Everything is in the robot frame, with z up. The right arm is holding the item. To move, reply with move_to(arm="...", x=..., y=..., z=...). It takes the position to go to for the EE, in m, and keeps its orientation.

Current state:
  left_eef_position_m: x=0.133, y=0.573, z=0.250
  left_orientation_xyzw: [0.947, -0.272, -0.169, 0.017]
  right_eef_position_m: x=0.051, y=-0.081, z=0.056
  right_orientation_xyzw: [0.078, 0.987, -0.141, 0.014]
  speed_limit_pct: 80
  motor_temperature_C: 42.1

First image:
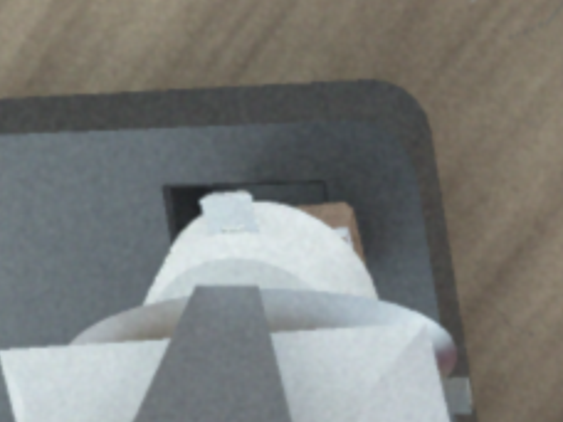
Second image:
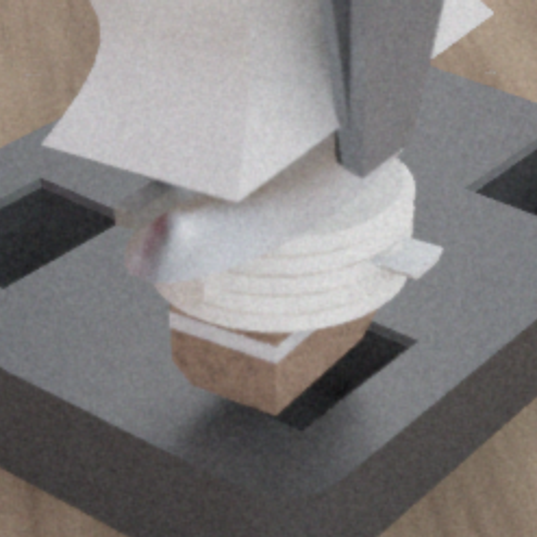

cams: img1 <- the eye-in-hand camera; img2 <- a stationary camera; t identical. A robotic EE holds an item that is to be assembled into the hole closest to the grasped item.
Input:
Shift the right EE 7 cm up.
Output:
move_to(arm="right", x=0.051, y=-0.081, z=0.126)

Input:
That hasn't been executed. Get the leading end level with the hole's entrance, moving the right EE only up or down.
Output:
move_to(arm="right", x=0.051, y=-0.081, z=0.052)
